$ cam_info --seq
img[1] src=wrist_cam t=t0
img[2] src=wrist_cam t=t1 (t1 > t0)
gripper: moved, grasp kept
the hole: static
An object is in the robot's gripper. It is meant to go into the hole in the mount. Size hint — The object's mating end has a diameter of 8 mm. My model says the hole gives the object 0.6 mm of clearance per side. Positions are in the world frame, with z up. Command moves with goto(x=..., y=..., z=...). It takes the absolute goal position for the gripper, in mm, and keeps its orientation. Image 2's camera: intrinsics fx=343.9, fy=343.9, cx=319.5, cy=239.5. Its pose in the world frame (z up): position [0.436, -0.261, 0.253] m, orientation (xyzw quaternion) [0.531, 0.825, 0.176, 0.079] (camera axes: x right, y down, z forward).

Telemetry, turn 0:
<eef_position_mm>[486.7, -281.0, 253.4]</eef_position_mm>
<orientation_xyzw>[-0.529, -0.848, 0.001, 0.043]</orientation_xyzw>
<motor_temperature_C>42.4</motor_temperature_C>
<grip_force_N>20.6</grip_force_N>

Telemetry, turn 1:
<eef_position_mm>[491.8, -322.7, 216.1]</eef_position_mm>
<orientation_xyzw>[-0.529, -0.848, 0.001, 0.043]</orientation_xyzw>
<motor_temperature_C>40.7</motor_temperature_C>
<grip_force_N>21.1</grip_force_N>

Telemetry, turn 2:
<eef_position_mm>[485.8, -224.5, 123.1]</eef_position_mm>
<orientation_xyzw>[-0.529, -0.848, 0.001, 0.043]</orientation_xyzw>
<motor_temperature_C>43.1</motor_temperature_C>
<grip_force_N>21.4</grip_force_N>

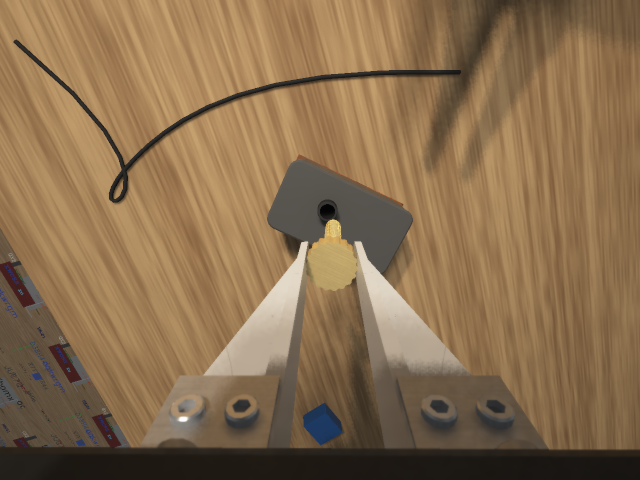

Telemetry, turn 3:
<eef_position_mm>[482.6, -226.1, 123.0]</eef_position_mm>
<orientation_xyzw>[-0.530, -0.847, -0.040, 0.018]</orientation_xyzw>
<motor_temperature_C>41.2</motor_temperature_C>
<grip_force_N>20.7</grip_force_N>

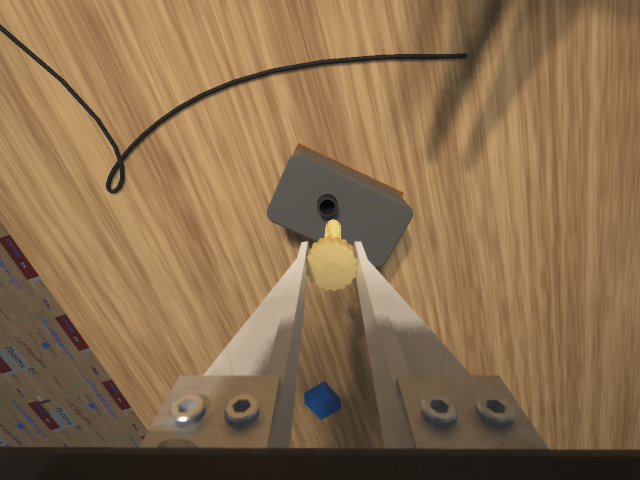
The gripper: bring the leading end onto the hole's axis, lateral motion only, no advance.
goto(x=481.2, y=-230.0, z=122.7)

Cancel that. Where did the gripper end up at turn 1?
[491.8, -322.7, 216.1]

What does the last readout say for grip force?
20.7 N

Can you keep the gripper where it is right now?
goto(x=482.6, y=-226.1, z=123.0)
